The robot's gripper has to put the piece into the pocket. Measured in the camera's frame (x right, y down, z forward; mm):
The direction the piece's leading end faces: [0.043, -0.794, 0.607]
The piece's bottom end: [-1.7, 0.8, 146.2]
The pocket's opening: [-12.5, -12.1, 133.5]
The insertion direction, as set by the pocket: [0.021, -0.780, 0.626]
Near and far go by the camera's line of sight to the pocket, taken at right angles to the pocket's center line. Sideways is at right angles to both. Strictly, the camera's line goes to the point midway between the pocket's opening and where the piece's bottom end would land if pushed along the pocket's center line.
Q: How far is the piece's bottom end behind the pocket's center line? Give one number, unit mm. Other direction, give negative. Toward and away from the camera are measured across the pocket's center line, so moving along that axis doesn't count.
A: +17.0

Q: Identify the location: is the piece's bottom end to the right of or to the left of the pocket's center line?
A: Right

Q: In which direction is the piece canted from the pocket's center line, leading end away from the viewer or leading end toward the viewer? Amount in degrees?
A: 1° toward

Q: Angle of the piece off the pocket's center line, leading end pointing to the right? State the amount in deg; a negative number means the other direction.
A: +1
